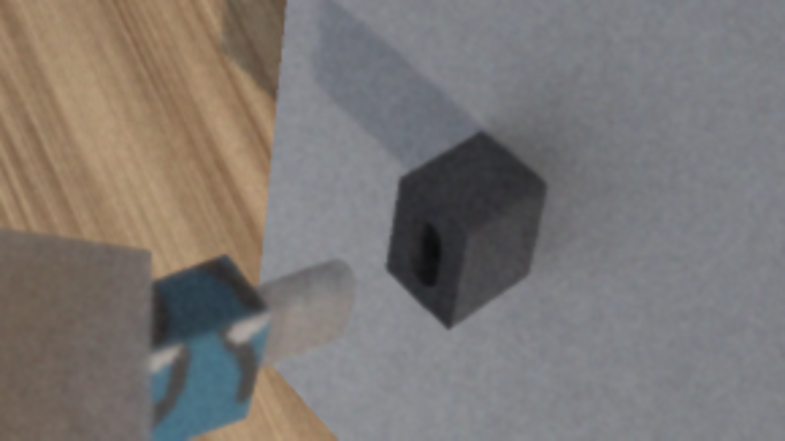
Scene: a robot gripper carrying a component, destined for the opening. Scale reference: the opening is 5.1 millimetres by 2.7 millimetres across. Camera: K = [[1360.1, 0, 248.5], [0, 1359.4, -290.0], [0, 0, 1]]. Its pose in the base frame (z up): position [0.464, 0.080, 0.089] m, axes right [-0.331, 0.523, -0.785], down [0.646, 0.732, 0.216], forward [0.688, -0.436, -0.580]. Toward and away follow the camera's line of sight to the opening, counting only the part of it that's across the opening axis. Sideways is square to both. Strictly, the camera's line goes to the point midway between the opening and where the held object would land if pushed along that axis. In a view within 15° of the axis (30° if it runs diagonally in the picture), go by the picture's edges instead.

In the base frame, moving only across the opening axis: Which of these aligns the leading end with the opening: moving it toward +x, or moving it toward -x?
+x
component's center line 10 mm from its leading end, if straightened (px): (179, 397)
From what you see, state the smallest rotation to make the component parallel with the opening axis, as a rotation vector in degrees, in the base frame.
[-9, 6, 0]
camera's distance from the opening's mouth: 9.5 cm
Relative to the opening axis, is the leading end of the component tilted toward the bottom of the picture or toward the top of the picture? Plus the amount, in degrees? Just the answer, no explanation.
down, 9.3 deg
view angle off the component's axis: 55.9 deg
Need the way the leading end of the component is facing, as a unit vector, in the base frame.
[0.10, 0.15, -0.98]
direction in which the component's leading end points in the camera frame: [0.82, -0.04, 0.57]
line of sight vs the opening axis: 56.7 deg
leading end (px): (338, 298)
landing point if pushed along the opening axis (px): (527, 180)
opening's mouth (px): (425, 253)
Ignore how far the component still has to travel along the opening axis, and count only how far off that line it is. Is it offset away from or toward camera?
Toward
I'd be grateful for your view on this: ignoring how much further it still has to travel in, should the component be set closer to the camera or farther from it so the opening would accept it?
farther
